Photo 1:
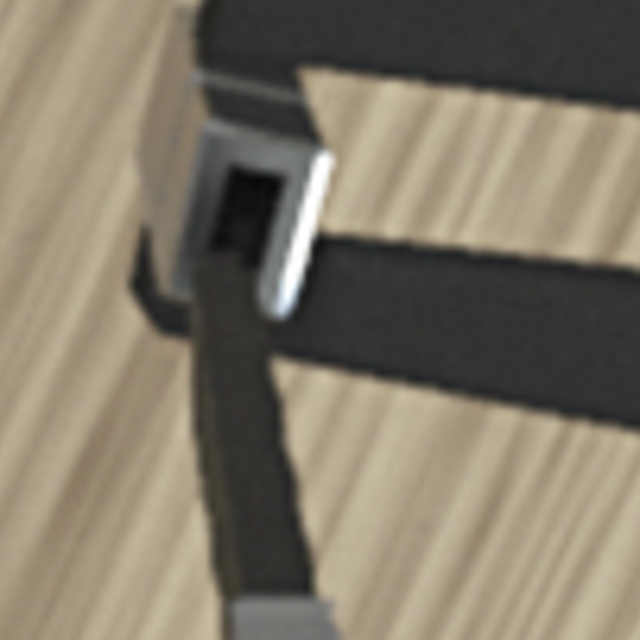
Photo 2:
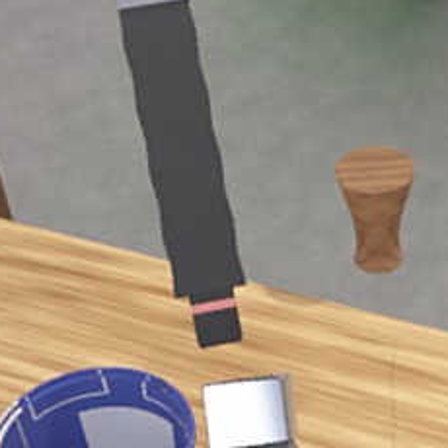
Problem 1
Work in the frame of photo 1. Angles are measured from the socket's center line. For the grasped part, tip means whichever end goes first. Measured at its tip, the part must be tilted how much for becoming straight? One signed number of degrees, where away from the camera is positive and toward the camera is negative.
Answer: +4°
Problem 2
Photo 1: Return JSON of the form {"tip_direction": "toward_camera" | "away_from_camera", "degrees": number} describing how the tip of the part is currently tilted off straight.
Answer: {"tip_direction": "toward_camera", "degrees": 4}
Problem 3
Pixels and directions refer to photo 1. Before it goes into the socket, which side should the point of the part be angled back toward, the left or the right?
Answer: It should be angled back toward the left.
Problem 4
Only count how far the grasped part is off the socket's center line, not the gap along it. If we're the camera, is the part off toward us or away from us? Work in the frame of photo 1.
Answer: away from us
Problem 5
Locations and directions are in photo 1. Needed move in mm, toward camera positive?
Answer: 2 mm
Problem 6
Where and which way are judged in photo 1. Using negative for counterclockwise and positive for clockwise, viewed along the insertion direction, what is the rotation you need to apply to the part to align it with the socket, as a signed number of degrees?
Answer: +14°
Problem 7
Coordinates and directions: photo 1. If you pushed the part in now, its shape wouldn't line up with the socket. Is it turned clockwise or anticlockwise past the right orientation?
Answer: It's turned anticlockwise past it.
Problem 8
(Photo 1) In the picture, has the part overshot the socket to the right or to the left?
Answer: It has overshot to the left.
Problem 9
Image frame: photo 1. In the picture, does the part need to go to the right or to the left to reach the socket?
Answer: It needs to go to the right.
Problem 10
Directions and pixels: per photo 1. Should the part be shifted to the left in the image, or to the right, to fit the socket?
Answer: It should be shifted to the right.
